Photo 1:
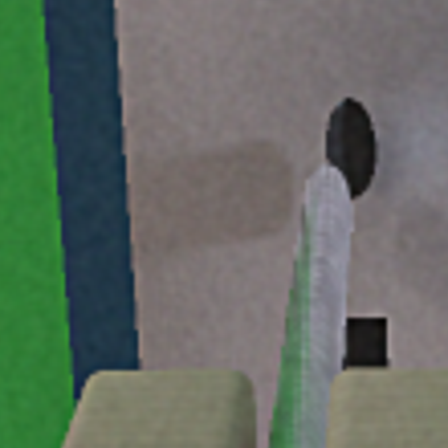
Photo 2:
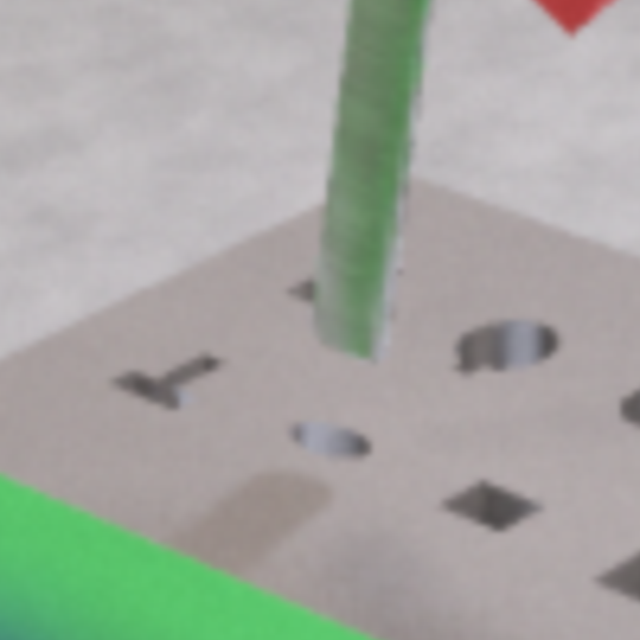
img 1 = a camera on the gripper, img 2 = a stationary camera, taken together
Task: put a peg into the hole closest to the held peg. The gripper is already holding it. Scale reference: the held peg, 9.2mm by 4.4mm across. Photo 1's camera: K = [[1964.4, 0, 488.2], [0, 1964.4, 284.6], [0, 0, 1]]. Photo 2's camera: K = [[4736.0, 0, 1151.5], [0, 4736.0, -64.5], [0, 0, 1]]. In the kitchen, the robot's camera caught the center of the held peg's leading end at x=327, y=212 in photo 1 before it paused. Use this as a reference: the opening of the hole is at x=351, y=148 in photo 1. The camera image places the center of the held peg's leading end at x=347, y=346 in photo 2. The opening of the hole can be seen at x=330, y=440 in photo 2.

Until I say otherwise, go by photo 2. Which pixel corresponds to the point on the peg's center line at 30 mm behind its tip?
x=387, y=34
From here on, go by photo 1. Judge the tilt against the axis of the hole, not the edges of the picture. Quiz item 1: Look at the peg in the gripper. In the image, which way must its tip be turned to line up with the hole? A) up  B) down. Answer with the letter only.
B
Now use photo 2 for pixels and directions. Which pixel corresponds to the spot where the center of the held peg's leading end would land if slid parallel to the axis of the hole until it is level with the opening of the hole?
x=357, y=451
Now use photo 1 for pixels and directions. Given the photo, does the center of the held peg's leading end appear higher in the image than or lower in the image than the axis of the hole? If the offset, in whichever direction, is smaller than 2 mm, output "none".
Lower
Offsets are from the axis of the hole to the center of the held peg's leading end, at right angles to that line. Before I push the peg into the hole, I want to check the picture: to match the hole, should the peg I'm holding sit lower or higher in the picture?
higher
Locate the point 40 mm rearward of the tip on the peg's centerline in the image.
x=308, y=395
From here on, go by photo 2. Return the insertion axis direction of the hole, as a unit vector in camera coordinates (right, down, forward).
[0.01, 0.92, 0.39]
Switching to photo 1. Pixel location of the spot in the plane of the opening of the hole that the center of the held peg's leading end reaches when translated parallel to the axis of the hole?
x=351, y=185
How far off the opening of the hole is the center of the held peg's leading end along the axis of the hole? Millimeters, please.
10.7 mm
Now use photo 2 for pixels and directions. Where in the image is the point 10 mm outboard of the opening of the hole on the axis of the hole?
x=321, y=342
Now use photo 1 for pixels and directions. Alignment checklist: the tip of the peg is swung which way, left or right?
left
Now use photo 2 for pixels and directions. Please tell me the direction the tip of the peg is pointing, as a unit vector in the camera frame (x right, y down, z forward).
[-0.17, 0.94, 0.30]
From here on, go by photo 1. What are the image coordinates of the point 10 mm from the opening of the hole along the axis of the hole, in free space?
x=328, y=171
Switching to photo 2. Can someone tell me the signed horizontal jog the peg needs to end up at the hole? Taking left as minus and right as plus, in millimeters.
-2.3 mm
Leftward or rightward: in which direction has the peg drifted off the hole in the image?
Rightward
